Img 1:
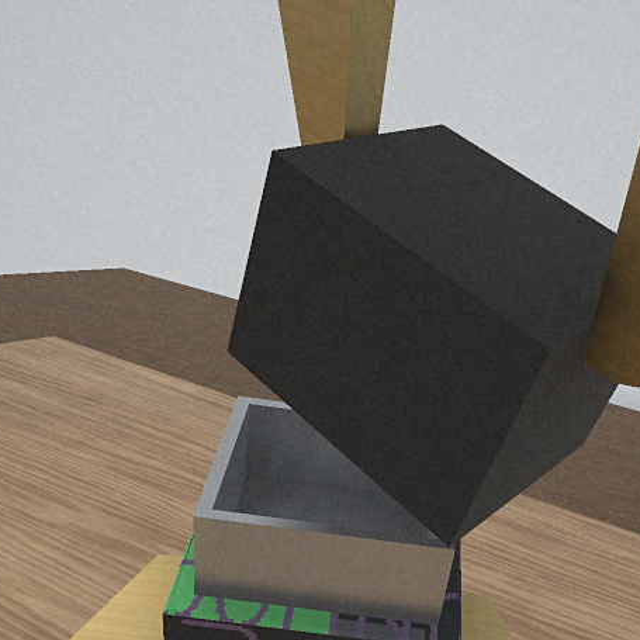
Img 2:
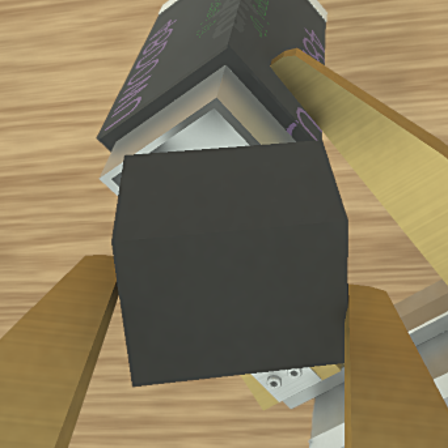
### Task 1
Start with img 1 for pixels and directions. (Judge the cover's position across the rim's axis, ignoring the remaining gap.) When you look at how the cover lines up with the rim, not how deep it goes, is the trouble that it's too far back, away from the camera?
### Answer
No
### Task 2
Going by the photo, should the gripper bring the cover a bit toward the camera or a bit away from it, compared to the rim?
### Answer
A bit away from the camera, 3 mm.
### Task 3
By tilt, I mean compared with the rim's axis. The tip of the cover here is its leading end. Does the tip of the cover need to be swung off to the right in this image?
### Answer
Yes.
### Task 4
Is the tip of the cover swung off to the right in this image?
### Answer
No.
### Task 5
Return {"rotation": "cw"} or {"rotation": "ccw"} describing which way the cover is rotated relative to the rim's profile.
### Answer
{"rotation": "cw"}
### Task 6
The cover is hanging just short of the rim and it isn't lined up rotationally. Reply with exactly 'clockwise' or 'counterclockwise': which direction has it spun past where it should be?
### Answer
clockwise
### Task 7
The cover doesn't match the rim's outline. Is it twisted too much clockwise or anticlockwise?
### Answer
clockwise
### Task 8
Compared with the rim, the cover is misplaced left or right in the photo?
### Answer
Right
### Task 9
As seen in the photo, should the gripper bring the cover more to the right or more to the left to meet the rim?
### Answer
It should bring it more to the left.
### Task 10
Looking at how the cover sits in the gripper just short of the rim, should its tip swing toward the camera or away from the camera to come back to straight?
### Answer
Its tip should swing 3.0° toward the camera.
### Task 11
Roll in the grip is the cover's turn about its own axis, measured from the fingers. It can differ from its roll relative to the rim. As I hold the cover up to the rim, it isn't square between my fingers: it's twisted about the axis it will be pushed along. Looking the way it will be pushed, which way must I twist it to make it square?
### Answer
Clockwise
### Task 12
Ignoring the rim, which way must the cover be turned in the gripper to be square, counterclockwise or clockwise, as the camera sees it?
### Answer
It must be turned clockwise in the gripper.
